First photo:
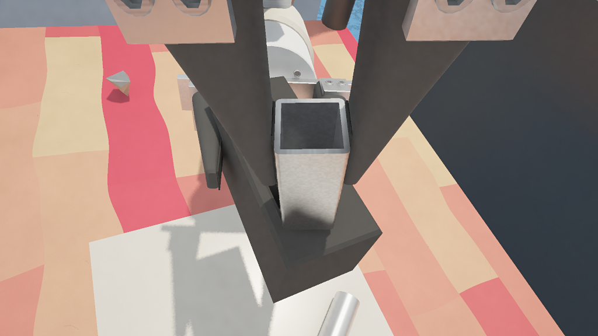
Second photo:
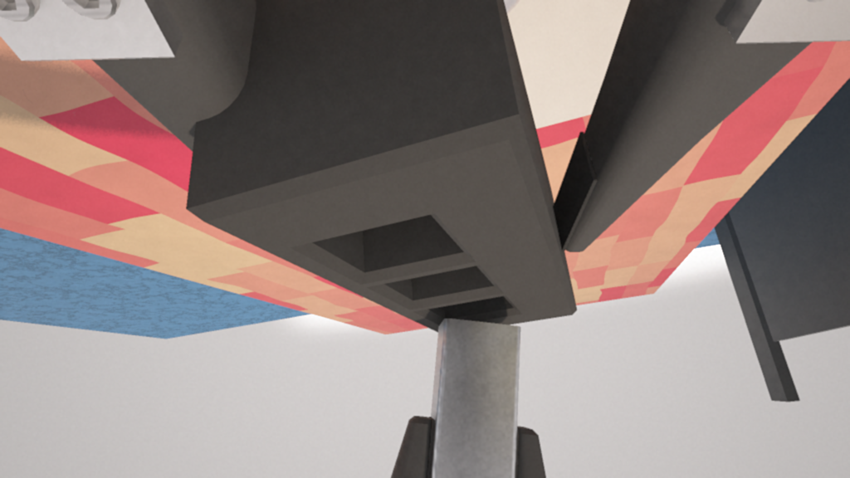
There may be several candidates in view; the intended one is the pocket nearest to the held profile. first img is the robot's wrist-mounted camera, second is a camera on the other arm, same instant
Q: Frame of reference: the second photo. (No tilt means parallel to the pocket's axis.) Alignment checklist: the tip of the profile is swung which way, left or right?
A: right

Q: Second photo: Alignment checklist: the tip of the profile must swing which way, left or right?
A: left

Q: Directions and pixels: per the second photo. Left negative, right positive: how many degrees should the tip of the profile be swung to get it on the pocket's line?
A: -11°

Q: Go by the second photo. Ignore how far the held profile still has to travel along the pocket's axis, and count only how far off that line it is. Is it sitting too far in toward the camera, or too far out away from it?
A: Too far out away from it

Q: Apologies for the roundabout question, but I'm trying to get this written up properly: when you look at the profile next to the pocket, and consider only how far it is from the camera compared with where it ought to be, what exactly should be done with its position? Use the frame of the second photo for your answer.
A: Move it closer to the camera

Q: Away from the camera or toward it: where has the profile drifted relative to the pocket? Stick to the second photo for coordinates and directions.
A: Away from it

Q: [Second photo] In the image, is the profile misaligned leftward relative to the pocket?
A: No

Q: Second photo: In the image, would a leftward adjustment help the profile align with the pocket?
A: Yes

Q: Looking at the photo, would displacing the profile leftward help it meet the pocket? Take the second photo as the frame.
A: Yes

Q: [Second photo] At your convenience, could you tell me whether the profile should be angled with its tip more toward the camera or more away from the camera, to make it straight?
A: Away

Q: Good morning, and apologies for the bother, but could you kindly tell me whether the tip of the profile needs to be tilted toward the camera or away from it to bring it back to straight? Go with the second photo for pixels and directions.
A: Away
